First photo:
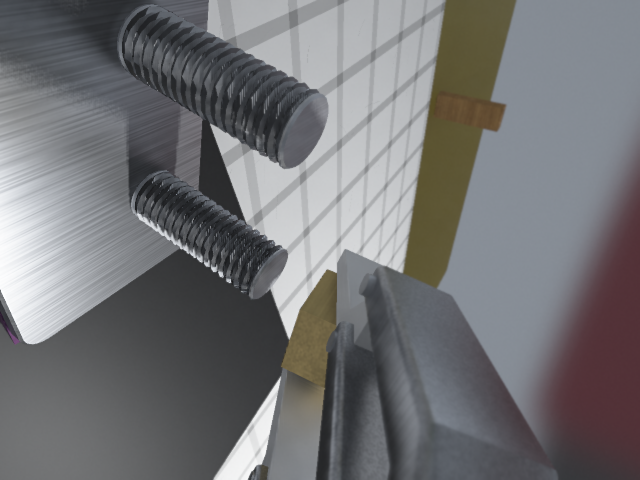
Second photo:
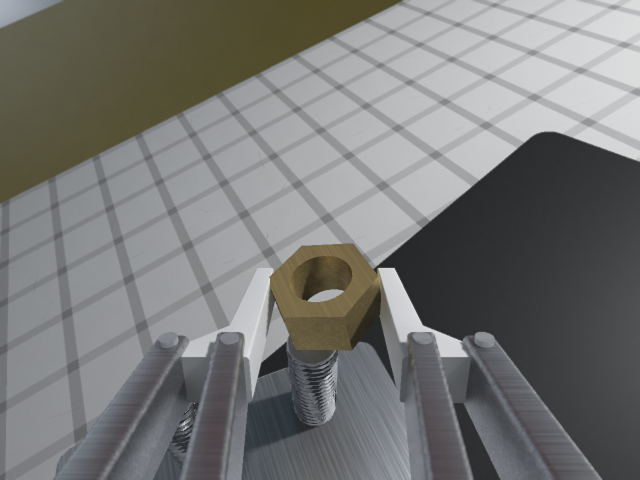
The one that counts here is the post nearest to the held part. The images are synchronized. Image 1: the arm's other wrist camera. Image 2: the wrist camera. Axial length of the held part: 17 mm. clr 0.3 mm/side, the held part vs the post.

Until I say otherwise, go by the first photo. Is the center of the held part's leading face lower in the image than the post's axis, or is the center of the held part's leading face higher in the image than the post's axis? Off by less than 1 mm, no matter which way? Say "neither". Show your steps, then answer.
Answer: Leading end at (308, 321), post at (270, 275)
Gap along the axis ≈ 17.9 mm
Pushed straight on, it lands at (264, 290)
Its miss has a component of 16.2 px down in the image
Scale that way ≈ 3.11 px/mm
Offset = 16.2 / 3.11 = 5.2 mm
Answer: Lower
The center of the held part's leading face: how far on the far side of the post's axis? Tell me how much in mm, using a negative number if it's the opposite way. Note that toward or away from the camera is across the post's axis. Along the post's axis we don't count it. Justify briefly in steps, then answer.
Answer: The first photo: leading end at (308, 321), post at (270, 275)
The second photo: leading end at (329, 311), post at (312, 341)
Let g be the gap along the axis, d the offset away from the first photo's camera, and s the offset downward in the first photo
s ≈ 5.2 mm
In the first photo it looks 18.3 mm out along the axis: 0.96 g + 0.29 d - 0.01 s = 18.3
In the second photo it looks 6.6 mm across the axis (right is positive): 0.57 d + 0.82 s = 6.6
Solving: g = 17.9 mm, d = 4.1 mm
Answer: 4.1
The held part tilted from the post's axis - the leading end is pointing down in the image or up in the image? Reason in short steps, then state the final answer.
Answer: Leading end at (308, 321)
10 mm back along its center line: (336, 334)
If it were straight, that would be at (334, 339)
The difference has a component of 5.8 px up in the image
At about 3.24 px/mm, that's 5.8 / 3.24 = 1.8 mm
Its tail end leans asin(1.8 / 10) = 10° that way, so its leading end points down in the image
Answer: Down
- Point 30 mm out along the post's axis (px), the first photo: (348, 329)
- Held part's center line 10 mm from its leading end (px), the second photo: (324, 292)
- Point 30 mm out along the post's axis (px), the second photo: (310, 290)
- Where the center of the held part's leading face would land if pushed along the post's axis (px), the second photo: (329, 340)
